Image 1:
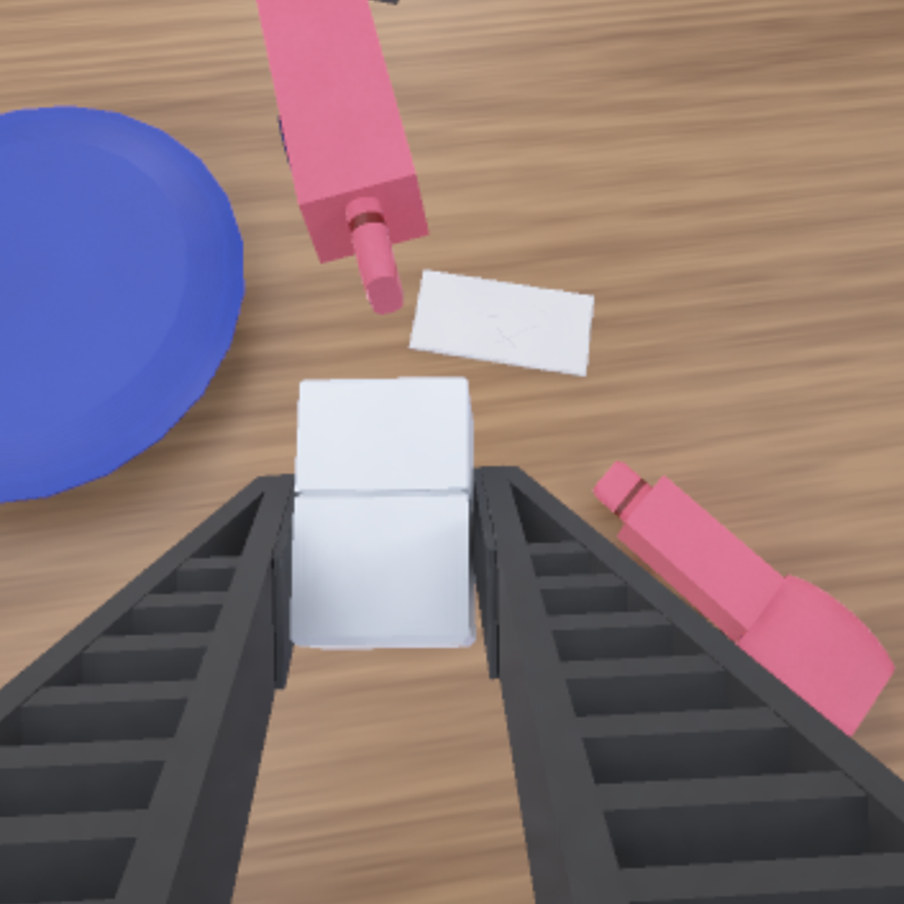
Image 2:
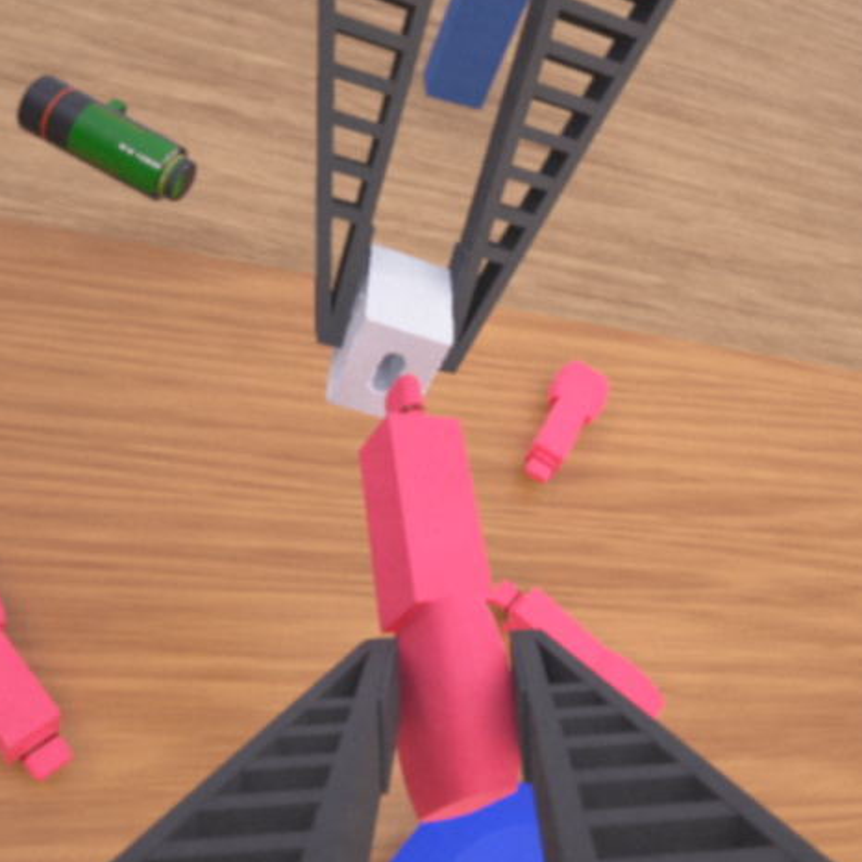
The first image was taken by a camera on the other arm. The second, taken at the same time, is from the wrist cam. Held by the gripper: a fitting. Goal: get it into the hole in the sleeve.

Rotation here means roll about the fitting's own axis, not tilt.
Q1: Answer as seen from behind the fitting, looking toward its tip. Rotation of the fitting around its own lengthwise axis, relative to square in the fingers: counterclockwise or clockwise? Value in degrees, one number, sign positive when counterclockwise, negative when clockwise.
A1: -28
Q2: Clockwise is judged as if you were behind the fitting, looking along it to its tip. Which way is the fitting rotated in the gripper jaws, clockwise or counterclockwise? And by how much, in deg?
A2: 28 degrees clockwise
